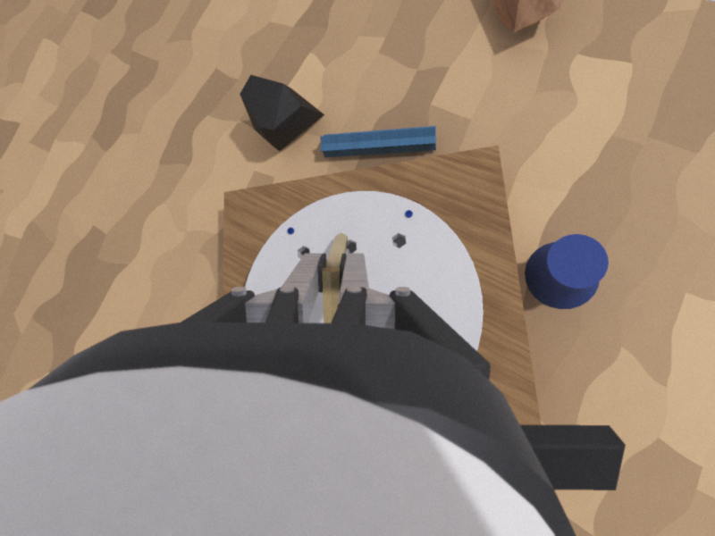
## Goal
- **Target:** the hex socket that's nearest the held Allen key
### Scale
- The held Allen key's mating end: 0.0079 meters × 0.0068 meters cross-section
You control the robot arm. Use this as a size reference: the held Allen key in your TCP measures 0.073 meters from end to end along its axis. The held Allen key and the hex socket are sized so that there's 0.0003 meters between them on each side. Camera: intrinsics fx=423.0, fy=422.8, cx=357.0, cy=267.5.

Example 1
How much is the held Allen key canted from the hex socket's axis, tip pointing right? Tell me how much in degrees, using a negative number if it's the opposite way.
-11
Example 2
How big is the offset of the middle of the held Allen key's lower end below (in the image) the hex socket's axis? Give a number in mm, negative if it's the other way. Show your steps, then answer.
Tip at [341, 239], hex socket at [349, 246]
Gap along the axis ≈ 3.0 mm
Pushed straight in, it lands at [342, 240]
Its miss has a component of 6.6 px toward the top of the picture
Scale that way ≈ 1.72 px/mm
Offset = 6.6 / 1.72 = 3.8 mm
Answer: -3.8
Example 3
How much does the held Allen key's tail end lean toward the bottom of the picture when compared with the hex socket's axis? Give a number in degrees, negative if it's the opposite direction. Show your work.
Tip at [341, 239]
50 mm back along its center line: [334, 265]
If it were straight, that would be at [310, 208]
The difference has a component of 53.2 px toward the bottom of the picture
At about 2.17 px/mm, that's 53.2 / 2.17 = 24.5 mm
Its tail end leans asin(24.5 / 50) = 29° that way, so its tip points toward the top of the picture
Answer: 29
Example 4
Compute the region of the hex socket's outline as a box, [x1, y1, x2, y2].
[343, 239, 356, 253]
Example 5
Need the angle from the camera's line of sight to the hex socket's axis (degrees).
21
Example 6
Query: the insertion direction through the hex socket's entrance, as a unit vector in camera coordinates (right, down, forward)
[0.24, 0.21, 0.95]
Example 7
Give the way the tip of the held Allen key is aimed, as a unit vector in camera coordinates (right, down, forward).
[0.02, -0.29, 0.96]
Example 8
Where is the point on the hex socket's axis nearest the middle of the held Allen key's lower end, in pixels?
[348, 245]
